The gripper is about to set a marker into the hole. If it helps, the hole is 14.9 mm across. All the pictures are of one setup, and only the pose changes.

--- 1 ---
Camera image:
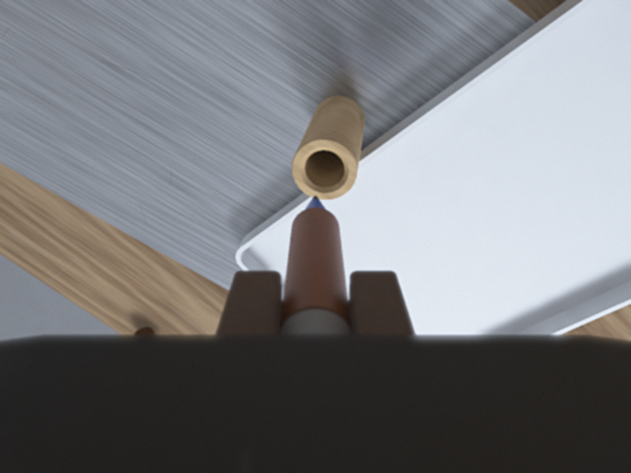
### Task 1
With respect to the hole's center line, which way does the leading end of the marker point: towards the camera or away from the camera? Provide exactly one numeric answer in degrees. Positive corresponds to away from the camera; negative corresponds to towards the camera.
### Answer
+8
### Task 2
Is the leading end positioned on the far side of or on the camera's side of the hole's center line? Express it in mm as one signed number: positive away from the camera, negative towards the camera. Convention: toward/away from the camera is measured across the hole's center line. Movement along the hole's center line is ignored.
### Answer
+2.1
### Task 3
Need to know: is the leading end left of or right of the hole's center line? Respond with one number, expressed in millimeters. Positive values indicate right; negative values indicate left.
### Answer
-0.2
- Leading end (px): (315,197)

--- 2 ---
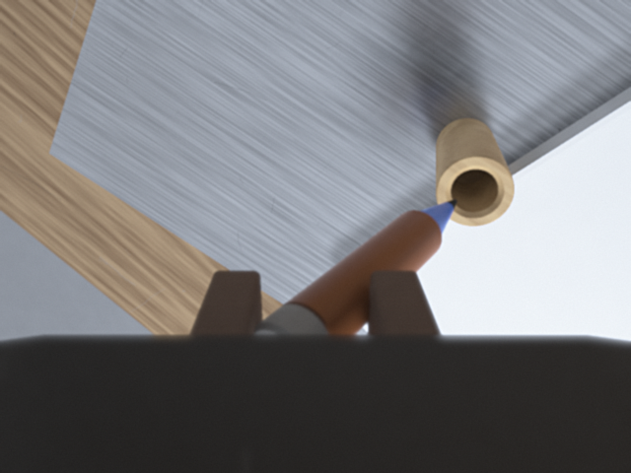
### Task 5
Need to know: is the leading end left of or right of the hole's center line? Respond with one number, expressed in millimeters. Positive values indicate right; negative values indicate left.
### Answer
-6.2
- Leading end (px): (455,201)

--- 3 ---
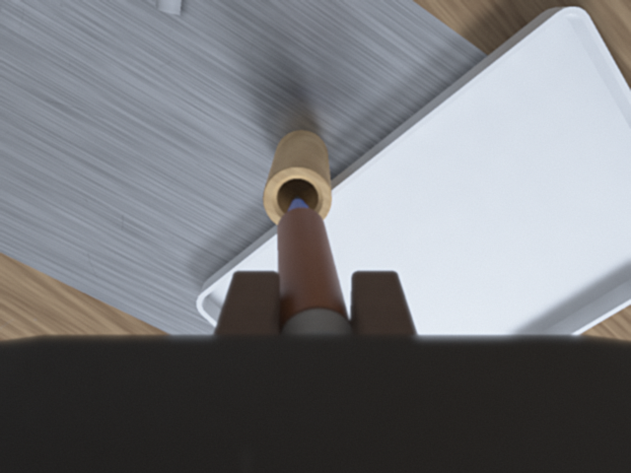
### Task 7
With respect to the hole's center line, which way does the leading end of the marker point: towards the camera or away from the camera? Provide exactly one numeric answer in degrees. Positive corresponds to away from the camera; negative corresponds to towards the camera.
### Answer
+1
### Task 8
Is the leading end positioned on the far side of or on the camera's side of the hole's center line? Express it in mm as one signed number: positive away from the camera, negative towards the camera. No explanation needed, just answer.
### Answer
-3.1
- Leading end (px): (296,197)

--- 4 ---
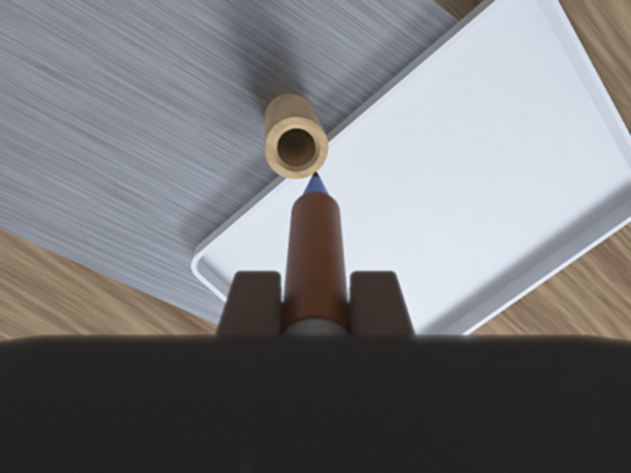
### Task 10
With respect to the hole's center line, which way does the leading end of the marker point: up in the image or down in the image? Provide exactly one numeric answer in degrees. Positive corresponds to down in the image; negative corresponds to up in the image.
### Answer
-7
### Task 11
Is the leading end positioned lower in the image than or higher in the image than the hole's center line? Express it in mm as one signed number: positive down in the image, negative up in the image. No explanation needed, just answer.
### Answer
+1.7
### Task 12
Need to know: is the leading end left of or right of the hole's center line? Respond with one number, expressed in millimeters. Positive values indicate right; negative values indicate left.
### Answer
+4.7
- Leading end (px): (315,173)

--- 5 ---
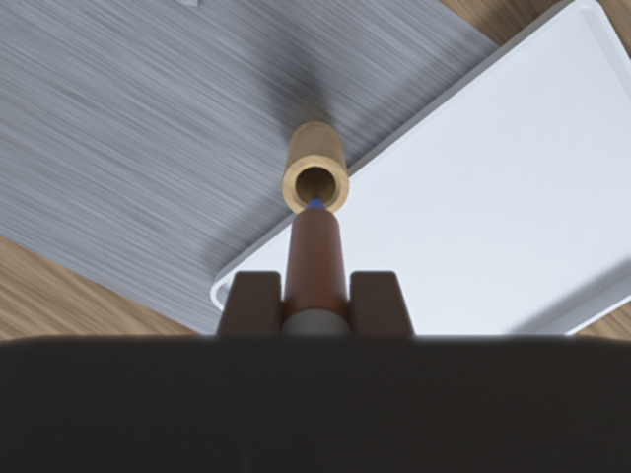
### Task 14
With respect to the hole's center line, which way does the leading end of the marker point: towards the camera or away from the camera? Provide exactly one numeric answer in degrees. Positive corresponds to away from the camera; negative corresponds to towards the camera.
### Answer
0
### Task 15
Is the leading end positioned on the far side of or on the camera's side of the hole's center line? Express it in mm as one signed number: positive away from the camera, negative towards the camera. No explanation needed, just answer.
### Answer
0.0
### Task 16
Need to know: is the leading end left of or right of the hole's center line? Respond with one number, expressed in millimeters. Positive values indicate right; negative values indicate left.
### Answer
0.0
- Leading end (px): (315,197)

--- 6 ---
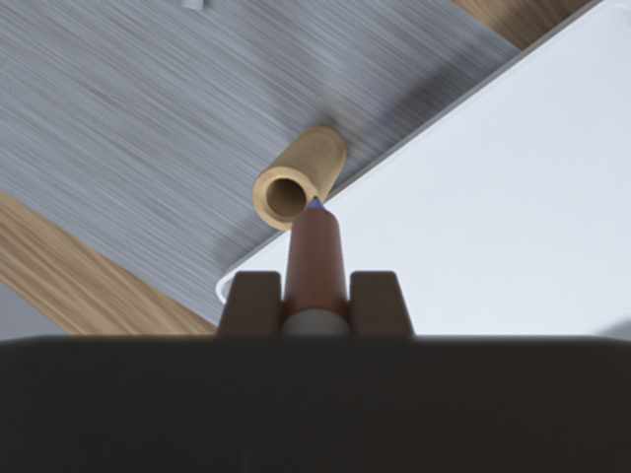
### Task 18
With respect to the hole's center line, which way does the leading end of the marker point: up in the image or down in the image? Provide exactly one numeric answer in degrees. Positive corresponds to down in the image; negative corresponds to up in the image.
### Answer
+2
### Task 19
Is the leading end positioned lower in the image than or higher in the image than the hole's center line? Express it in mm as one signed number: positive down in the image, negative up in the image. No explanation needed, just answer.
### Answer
-2.8
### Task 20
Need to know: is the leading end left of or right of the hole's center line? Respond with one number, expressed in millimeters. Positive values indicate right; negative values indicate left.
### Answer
+11.7
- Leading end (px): (315,197)

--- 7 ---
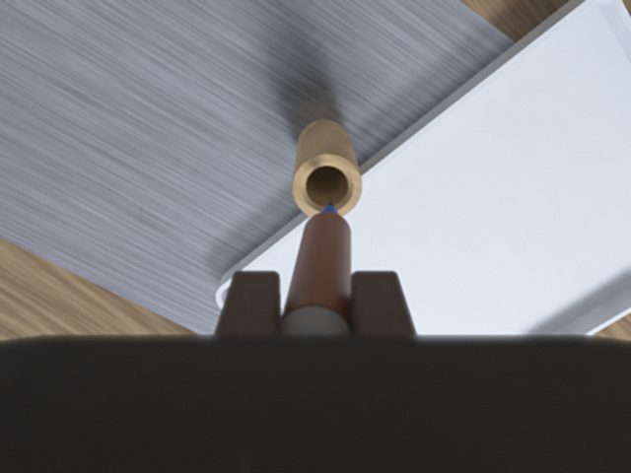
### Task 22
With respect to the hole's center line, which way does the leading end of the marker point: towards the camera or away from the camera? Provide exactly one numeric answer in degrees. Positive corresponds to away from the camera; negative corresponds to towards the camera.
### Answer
+2
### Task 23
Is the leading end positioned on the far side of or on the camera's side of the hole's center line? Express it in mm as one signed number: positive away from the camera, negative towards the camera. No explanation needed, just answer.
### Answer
+4.4
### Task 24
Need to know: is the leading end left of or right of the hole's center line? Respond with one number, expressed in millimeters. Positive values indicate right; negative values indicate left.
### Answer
+0.8
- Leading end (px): (330,204)

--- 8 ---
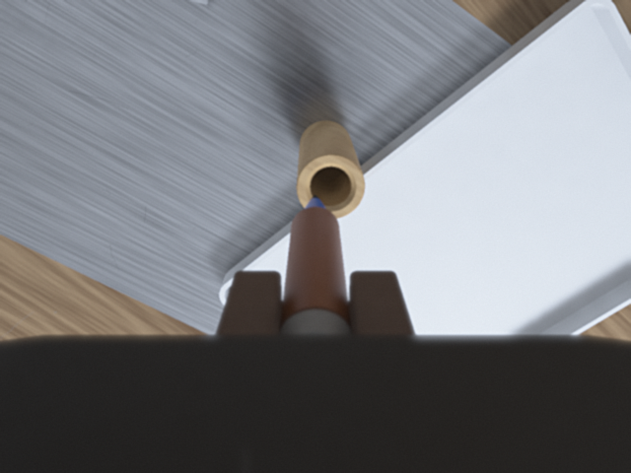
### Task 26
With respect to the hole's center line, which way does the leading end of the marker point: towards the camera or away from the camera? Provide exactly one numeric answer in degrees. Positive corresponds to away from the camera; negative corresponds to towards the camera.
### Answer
0
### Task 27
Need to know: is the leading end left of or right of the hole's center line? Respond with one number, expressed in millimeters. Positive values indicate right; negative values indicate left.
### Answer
-5.6
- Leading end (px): (315,196)
